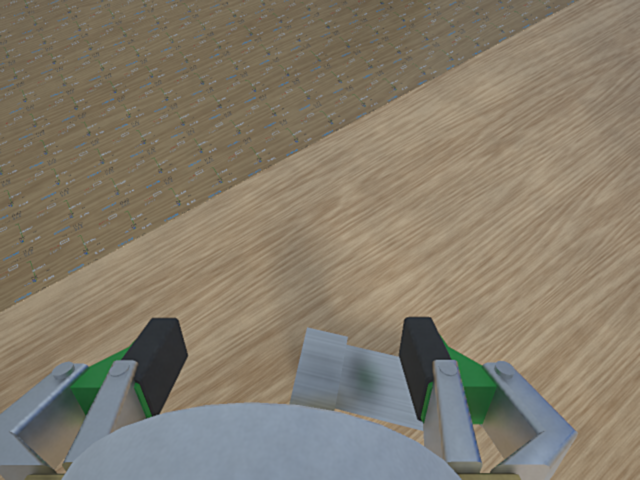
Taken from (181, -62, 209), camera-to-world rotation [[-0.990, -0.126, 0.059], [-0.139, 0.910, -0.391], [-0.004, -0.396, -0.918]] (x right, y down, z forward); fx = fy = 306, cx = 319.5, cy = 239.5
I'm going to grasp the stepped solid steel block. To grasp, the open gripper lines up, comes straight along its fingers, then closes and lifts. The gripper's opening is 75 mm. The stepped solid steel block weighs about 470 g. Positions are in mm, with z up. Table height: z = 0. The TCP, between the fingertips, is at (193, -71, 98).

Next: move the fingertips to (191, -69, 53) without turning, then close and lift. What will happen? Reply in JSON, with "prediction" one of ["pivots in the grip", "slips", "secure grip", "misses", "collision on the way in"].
{"prediction": "secure grip"}

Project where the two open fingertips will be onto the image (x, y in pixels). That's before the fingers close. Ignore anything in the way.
(226, 352) and (382, 351)

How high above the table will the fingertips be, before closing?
53 mm

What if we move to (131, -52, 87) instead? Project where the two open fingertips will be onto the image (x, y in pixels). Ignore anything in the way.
(354, 423) and (571, 423)

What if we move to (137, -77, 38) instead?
(338, 353) and (481, 353)

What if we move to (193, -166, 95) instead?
(249, 133) and (406, 132)

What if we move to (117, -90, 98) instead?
(407, 313) and (618, 312)
